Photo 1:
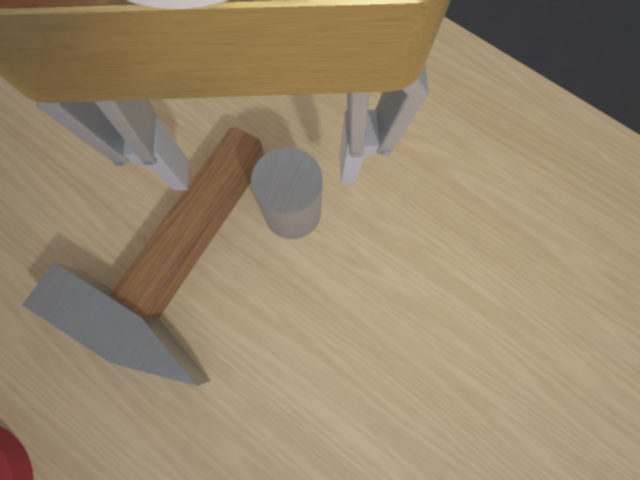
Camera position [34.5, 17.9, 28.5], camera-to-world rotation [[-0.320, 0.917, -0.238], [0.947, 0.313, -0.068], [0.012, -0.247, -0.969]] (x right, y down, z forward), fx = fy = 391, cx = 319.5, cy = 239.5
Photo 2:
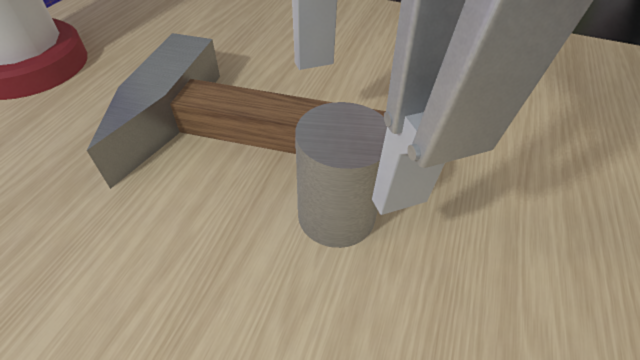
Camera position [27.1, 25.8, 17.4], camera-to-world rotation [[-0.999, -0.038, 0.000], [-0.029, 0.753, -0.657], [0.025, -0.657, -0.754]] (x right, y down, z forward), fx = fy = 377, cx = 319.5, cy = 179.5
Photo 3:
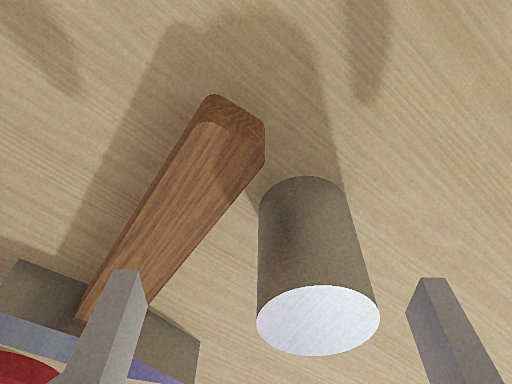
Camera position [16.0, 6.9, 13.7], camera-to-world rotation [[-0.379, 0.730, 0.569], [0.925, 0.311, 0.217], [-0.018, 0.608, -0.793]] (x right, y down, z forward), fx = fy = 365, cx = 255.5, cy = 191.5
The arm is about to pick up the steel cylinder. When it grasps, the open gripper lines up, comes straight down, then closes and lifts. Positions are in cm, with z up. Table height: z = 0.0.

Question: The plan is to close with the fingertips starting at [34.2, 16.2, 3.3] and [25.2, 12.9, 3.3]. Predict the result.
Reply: A finger hits the steel cylinder on the way in.
